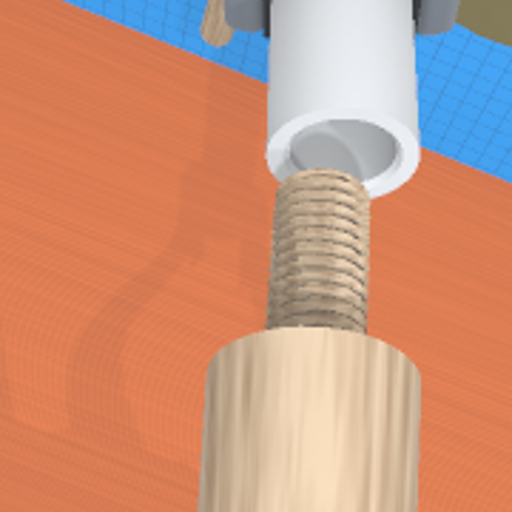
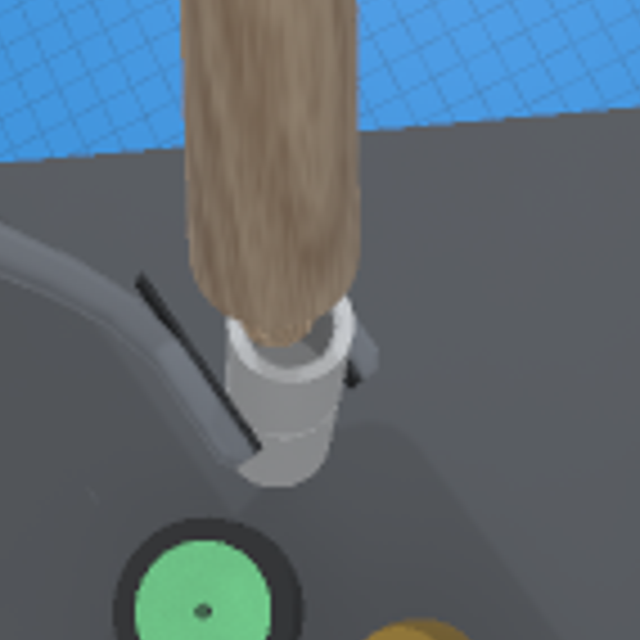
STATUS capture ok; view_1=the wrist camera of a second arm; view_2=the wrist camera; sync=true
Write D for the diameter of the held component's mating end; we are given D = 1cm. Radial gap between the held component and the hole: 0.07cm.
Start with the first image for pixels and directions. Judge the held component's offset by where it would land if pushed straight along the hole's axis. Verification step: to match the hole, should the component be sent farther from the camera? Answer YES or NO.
YES

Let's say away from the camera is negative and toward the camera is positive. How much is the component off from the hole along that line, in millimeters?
+1 mm

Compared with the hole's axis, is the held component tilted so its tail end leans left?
yes

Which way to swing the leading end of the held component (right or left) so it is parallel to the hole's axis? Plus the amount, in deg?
left, 2.2 deg
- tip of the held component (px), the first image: (322, 195)
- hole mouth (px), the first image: (343, 157)
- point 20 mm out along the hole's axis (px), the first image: (344, 320)
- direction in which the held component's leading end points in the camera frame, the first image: [0.04, -0.83, 0.56]
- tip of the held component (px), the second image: (276, 312)
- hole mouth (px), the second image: (291, 322)
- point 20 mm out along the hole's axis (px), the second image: (298, 266)
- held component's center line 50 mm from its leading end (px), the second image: (272, 148)
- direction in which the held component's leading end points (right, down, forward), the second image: [-0.02, 0.41, 0.91]
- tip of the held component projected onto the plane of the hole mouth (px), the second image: (274, 327)
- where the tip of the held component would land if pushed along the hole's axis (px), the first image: (322, 152)
